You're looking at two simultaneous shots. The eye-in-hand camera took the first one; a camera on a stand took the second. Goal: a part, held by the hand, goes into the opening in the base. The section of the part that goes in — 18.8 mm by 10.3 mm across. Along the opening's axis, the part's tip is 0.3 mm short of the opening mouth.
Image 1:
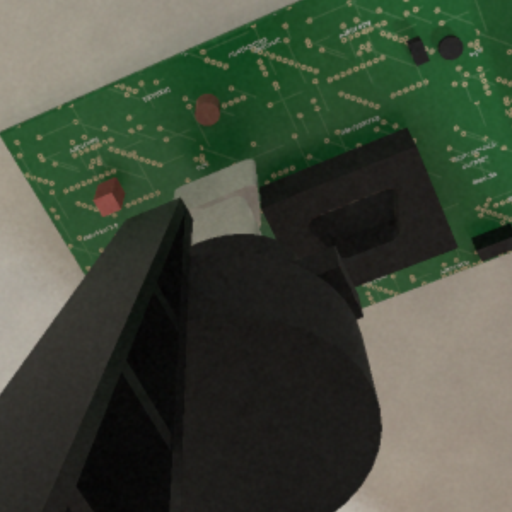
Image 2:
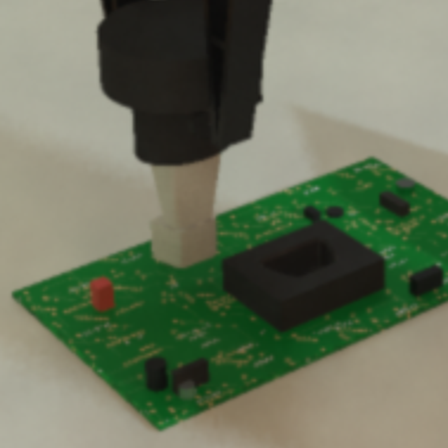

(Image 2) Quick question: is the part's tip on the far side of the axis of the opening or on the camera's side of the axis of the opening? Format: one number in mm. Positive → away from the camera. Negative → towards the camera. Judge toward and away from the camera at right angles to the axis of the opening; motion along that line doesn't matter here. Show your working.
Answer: Image 2: leading end at (189, 254), opening at (303, 258)
Image 1: leading end at (222, 191), opening at (360, 228)
Let g be the gap along the axis, d the offset away from image 2's camera, and s the offset to the right in image 2
s ≈ -31.5 mm
In image 2 it looks 1.6 mm out along the axis: 0.85 g + 0.52 d + 0.02 s = 1.6
In image 1 it looks -15.2 mm out along the axis: 0.53 g - 0.75 d + 0.39 s = -15.2
Solving: g = 0.2 mm, d = 4.0 mm
Answer: 4.0

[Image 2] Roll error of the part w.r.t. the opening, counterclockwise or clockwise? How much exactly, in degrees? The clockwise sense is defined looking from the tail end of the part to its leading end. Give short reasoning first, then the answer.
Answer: Across its leading end, its midline runs from (162, 264) to (215, 244)
Matched to the opening, that would run from (162, 264) to (215, 244)
So it's rolled about 0°
Answer: 0 degrees

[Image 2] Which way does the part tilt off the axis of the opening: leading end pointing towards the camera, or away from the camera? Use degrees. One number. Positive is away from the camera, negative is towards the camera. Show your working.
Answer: Leading end at (189, 254)
50 mm back along its center line: (182, 93)
If it were straight, that would be at (180, 92)
The difference has a component of 1.5 px towards the camera
At about 1.62 px/mm, that's 1.5 / 1.62 = 0.9 mm
Its tail end leans asin(0.9 / 50) = 1° that way, so its leading end points away from the camera
Answer: 1

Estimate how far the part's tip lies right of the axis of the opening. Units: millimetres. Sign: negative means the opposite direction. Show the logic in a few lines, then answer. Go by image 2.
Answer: Leading end at (189, 254), opening at (303, 258)
Gap along the axis ≈ 0.3 mm
Pushed straight in, it lands at (189, 255)
Its miss has a component of 113.6 px left
Scale that way ≈ 3.6 px/mm
Offset = 113.6 / 3.6 = 31.6 mm
Answer: -31.6
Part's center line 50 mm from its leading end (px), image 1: (223, 346)
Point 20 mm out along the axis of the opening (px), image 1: (376, 281)
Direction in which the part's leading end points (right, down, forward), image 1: [-0.02, -0.38, 0.93]
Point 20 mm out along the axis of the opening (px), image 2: (302, 195)
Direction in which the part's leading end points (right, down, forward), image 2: [0.02, 0.88, 0.47]
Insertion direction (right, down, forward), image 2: [0.03, 0.89, 0.46]
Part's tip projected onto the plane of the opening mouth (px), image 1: (222, 191)

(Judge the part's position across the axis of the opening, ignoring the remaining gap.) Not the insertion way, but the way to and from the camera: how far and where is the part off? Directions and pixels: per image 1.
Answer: 14.0 mm too close to the camera

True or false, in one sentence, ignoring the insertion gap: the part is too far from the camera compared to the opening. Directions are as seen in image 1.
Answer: False, it is not too far from the camera.
